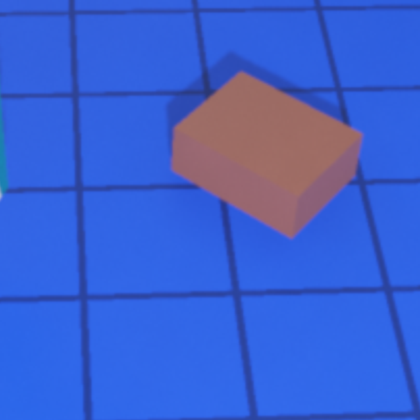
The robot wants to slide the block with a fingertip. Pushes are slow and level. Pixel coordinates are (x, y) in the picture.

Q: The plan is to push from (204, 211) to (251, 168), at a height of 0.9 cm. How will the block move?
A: It slides along with almost no turn.
